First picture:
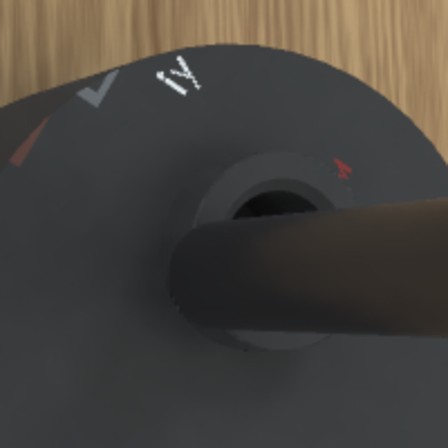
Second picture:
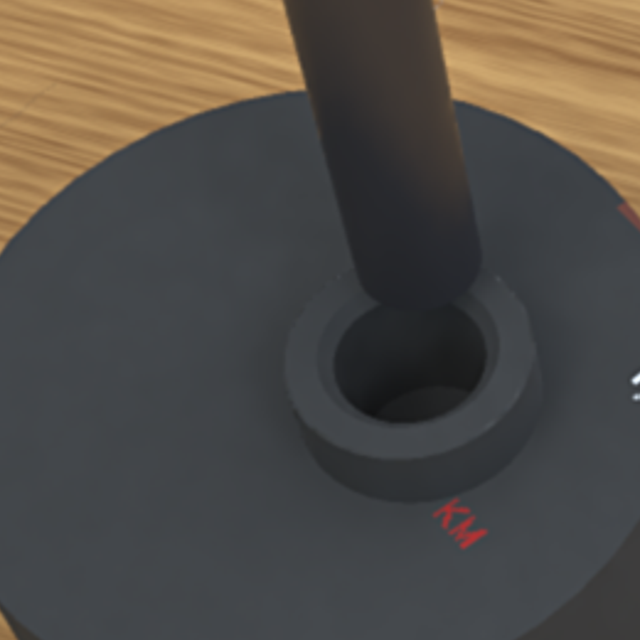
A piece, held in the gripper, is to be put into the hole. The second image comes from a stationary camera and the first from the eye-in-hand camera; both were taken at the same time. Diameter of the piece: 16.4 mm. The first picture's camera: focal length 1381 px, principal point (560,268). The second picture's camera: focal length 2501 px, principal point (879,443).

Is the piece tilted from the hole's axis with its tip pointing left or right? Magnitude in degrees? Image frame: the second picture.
0°
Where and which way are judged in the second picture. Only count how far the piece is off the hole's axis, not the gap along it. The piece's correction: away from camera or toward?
Toward the camera.
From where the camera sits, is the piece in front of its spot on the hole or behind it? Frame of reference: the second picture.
behind
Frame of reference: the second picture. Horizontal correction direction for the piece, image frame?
left
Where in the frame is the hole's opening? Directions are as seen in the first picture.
(285,251)
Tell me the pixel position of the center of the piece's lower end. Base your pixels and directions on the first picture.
(214,275)
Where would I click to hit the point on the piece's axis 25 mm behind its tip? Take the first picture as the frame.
(294,273)
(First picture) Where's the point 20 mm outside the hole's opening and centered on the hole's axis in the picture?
(352,248)
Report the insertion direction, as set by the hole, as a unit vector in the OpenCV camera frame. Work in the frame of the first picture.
[-0.64, 0.01, 0.77]
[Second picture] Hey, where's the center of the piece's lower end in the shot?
(421,268)
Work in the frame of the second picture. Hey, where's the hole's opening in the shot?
(408,351)
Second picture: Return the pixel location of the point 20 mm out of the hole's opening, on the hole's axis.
(383,258)
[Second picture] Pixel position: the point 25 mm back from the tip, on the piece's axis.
(392,146)
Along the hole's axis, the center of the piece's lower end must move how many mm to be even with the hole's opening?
0 mm
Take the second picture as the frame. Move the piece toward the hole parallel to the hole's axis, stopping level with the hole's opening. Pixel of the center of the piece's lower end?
(421,269)
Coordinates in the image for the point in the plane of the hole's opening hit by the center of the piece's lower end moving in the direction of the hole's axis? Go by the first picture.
(213,275)
